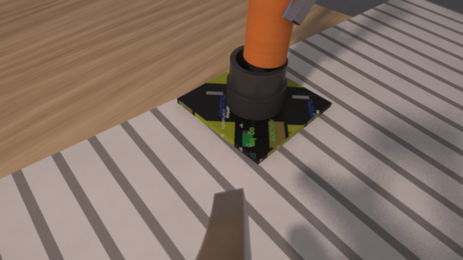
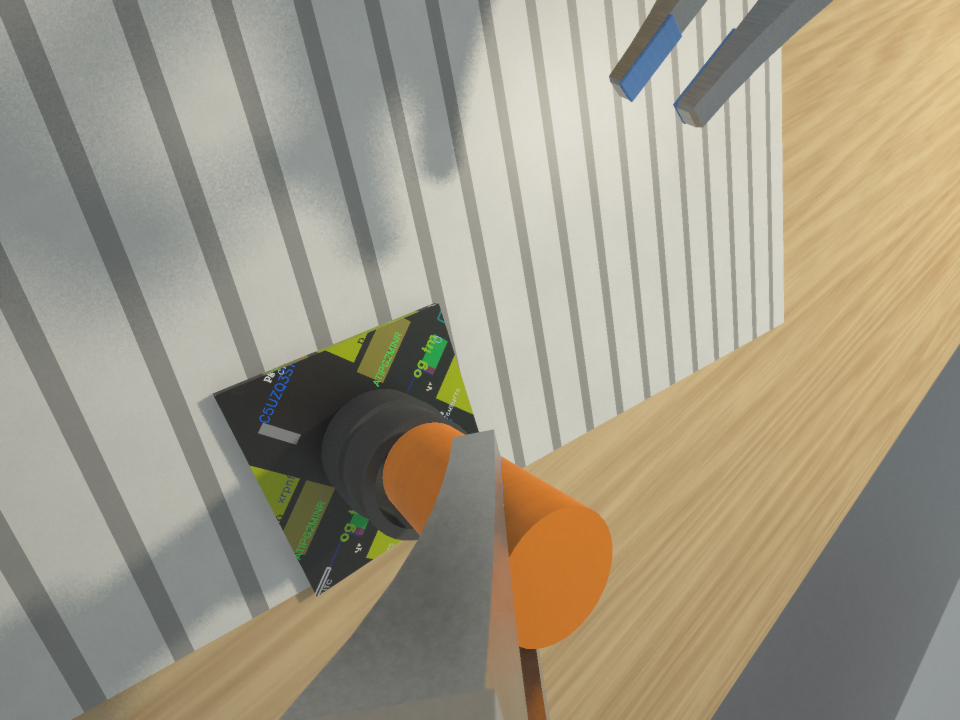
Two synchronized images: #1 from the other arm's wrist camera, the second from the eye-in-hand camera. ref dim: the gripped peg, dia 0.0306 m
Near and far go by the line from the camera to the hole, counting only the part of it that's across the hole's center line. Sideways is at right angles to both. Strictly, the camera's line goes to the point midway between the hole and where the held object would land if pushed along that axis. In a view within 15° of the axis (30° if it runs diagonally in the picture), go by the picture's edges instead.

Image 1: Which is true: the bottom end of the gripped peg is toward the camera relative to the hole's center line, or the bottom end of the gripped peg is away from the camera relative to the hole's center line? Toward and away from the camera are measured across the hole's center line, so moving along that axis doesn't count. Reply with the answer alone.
toward

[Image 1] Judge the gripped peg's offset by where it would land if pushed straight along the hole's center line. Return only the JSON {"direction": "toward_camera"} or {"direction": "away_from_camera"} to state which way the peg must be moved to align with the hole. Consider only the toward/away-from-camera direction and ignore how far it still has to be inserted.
{"direction": "away_from_camera"}

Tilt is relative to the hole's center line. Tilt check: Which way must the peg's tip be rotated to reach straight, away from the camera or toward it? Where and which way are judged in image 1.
The tip must be rotated 2° away from the camera.

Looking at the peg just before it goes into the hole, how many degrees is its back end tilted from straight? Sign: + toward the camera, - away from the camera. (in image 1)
-2°

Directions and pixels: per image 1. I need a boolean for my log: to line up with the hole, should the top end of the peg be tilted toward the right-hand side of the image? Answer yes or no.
no
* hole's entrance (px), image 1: (258, 58)
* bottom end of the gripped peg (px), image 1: (264, 56)
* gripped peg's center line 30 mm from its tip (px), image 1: (270, 15)
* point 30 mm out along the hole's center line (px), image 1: (262, 20)
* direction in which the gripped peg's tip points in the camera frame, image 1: [-0.06, 0.72, 0.69]
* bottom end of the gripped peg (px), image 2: (428, 468)
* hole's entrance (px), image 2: (424, 479)
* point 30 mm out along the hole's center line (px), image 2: (472, 515)
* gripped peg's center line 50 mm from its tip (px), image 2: (518, 543)
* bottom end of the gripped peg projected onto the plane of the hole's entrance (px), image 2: (421, 463)
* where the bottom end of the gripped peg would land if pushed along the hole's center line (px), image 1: (264, 62)
